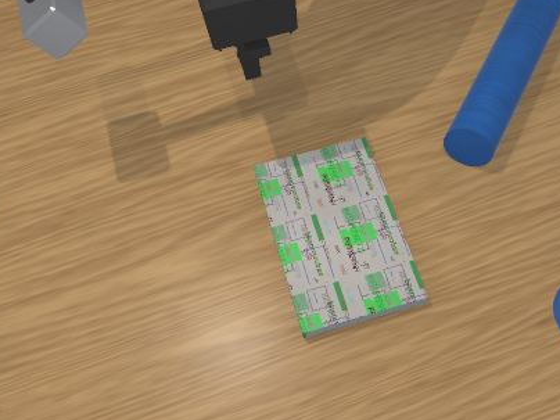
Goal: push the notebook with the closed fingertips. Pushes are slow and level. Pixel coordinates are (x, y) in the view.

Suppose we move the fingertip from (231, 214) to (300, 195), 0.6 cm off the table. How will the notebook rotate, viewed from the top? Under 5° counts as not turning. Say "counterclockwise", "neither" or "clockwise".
clockwise
